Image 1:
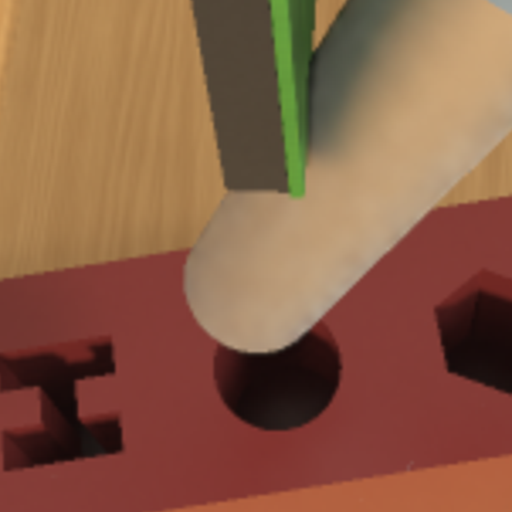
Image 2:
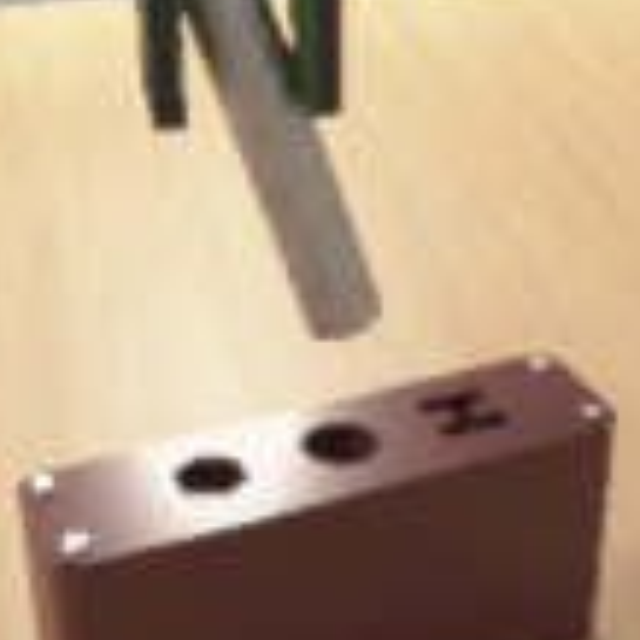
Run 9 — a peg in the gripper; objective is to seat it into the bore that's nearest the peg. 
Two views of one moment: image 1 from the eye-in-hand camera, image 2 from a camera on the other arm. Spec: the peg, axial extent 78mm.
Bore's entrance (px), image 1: (277, 366)
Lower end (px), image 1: (253, 282)
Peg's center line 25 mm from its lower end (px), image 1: (314, 206)
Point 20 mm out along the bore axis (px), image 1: (266, 319)
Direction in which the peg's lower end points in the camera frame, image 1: [-0.21, 0.43, 0.88]
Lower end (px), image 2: (344, 317)
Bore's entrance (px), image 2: (340, 443)
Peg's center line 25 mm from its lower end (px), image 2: (303, 207)
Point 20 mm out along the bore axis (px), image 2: (339, 356)
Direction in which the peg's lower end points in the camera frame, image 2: [0.34, 0.75, 0.56]
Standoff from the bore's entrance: 29 mm
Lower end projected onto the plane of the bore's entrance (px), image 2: (345, 446)
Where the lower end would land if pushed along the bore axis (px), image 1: (270, 356)

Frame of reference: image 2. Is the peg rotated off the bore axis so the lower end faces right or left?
Right

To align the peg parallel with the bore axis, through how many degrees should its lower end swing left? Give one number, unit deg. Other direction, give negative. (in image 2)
17

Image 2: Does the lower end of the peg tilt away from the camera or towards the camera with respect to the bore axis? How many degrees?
Away, 3°

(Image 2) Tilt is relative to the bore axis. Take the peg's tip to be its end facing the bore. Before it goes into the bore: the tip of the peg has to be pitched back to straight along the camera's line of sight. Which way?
Toward the lens
